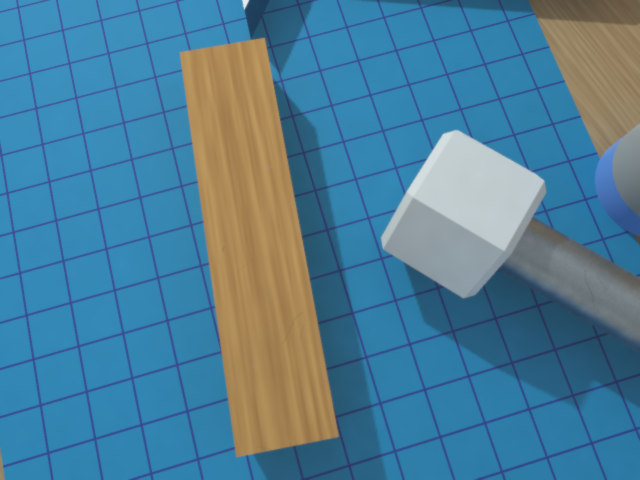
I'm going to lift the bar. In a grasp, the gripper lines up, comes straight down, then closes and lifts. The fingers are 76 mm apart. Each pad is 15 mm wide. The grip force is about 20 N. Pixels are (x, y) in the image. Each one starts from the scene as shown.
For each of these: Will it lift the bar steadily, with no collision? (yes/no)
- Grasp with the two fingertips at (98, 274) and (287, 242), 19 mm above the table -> no
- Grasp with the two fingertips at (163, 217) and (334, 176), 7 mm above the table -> yes
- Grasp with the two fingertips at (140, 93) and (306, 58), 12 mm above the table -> yes
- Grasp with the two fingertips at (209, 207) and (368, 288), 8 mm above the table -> no
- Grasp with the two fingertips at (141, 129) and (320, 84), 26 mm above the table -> yes
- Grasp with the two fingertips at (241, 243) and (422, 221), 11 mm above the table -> no
